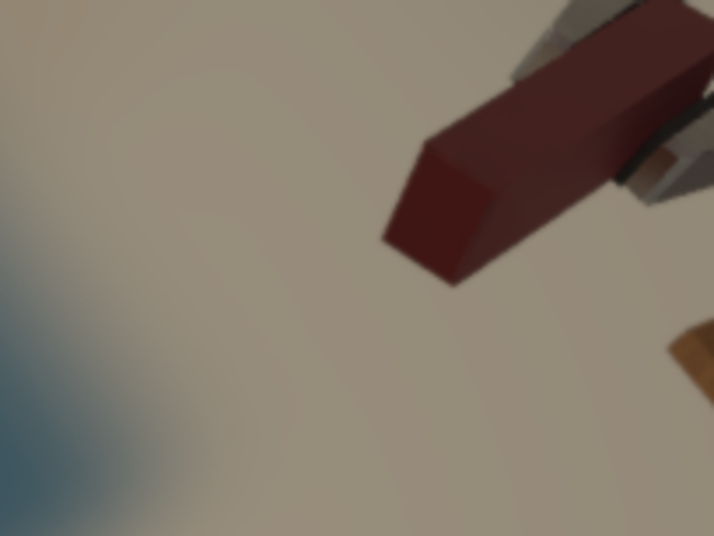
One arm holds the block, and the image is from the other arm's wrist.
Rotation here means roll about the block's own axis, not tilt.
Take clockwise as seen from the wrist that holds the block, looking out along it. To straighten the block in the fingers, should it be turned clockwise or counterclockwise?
Counterclockwise

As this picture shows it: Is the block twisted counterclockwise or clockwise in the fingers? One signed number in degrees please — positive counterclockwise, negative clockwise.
+12

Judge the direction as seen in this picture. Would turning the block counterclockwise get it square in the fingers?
No

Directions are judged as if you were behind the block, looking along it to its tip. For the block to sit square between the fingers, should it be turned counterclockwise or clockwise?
Counterclockwise
